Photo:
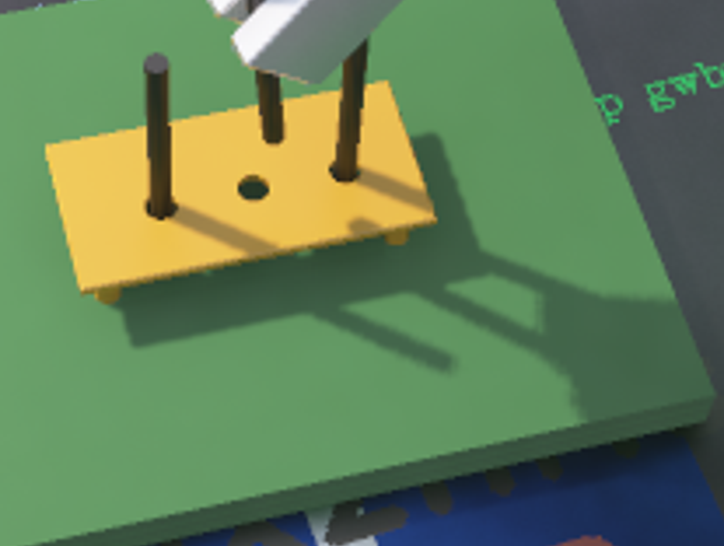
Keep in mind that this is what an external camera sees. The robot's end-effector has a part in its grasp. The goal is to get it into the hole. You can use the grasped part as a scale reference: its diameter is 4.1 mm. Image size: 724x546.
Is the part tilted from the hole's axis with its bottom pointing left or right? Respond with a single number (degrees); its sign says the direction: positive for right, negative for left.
5
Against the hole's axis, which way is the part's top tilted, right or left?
Left
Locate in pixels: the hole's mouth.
(254, 187)
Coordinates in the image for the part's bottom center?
(273, 135)
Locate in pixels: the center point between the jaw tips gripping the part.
(257, 42)
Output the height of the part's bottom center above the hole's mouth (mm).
16.8
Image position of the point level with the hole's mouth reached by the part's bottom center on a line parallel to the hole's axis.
(271, 190)
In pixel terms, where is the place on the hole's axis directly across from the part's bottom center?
(255, 133)
